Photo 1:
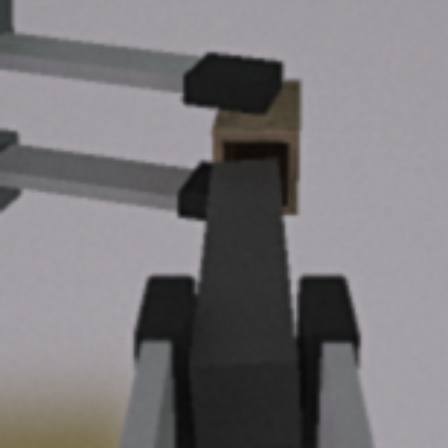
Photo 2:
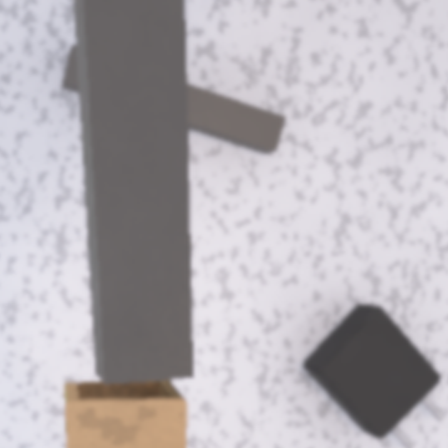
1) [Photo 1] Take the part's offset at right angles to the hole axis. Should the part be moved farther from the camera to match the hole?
No
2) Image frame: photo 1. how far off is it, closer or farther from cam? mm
farther, 3.3 mm
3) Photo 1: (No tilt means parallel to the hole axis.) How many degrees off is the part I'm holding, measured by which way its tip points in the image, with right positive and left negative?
-3°
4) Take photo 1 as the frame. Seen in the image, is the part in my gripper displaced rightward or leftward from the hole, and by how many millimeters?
Leftward, 1.2 mm
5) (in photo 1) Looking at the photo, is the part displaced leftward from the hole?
Yes
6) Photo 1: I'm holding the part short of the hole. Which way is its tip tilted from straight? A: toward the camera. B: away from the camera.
B
